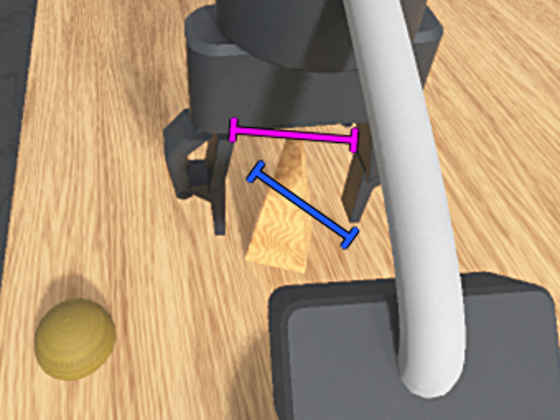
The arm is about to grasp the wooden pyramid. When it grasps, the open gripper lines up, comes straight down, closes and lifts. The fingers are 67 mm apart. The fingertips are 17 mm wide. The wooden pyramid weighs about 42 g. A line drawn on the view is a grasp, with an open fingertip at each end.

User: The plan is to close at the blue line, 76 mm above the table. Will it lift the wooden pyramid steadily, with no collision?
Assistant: No
